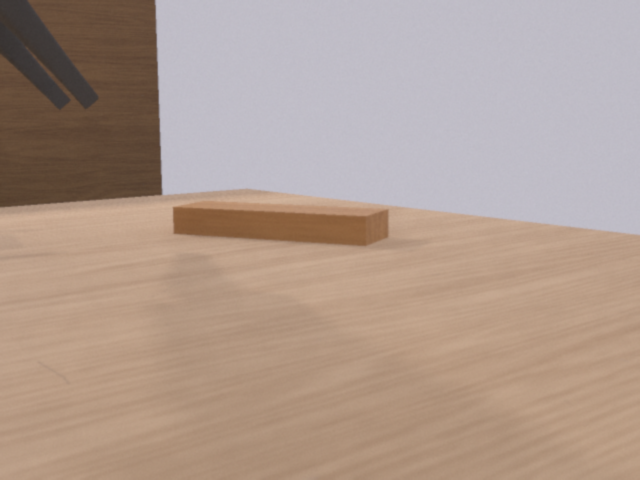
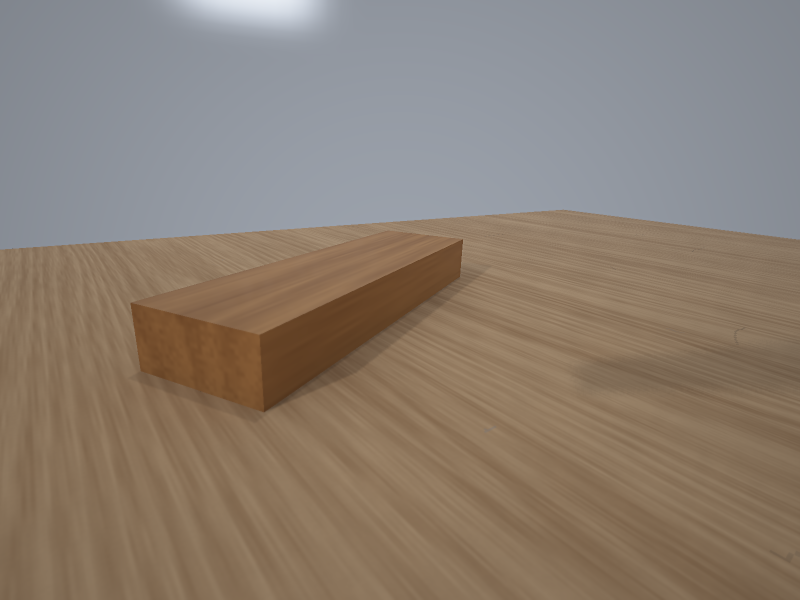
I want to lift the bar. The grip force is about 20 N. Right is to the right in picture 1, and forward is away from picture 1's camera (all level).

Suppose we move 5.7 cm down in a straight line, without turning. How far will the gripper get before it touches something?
All the way
